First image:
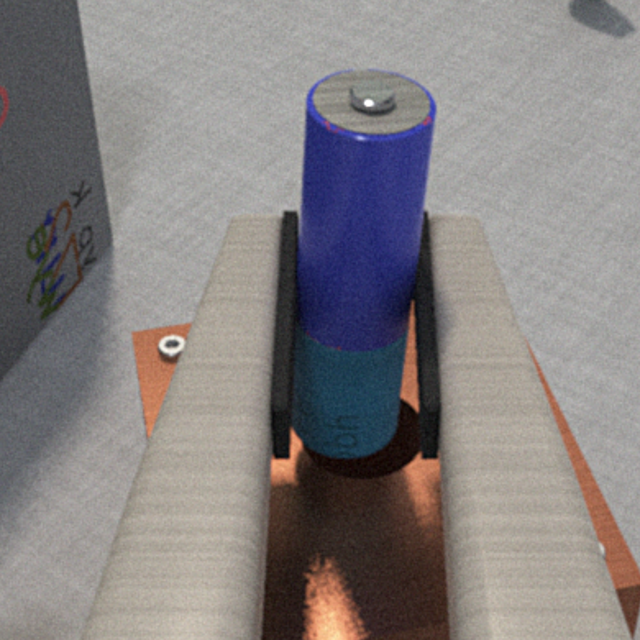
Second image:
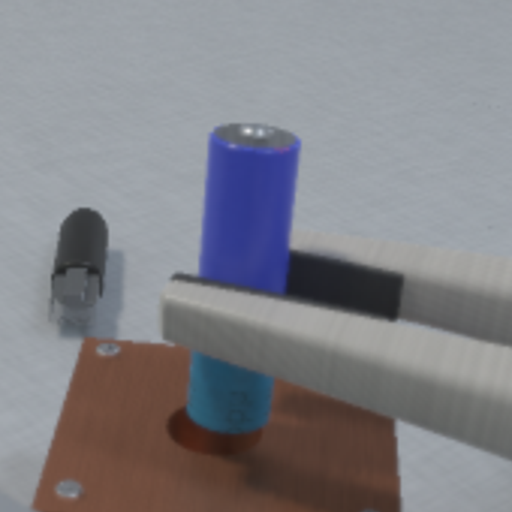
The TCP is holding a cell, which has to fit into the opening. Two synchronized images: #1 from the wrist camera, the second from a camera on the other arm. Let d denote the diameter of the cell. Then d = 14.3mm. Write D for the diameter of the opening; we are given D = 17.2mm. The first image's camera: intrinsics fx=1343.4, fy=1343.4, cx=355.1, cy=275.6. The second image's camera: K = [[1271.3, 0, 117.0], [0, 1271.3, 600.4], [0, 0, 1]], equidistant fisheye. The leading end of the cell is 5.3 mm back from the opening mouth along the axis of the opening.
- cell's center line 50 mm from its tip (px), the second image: x=255, y=135
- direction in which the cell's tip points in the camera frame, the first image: [-0.07, 0.77, 0.64]
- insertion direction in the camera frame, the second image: [-0.02, 0.75, 0.67]
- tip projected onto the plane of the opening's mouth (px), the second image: x=226, y=439
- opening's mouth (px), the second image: x=214, y=428
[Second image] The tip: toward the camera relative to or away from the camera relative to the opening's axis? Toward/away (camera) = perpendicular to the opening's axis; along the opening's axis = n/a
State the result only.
toward
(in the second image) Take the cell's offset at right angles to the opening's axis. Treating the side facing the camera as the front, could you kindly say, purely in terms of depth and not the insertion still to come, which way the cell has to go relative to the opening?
Toward the back
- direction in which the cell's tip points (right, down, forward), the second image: [-0.04, 0.79, 0.62]
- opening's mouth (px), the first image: x=362, y=431
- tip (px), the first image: x=343, y=420
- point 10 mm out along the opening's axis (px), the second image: x=218, y=380
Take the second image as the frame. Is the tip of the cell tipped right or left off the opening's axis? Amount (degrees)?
left, 0.9°
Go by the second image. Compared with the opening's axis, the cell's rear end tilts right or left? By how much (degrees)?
right, 0.9°
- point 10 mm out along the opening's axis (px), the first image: x=362, y=379
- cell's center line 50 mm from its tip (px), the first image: x=371, y=100
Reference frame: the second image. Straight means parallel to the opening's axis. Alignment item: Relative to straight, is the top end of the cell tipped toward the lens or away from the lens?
The top end is tipped 3.8° away from the lens.
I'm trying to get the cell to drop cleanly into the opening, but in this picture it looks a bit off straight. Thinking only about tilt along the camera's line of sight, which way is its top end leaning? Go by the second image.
Away from the camera
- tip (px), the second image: x=228, y=413
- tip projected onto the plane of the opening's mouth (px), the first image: x=343, y=447
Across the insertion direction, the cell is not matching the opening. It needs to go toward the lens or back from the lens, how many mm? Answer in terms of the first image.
Back from the lens, 2.9 mm.
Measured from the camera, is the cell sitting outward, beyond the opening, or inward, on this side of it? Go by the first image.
Inward
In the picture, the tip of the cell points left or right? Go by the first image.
left
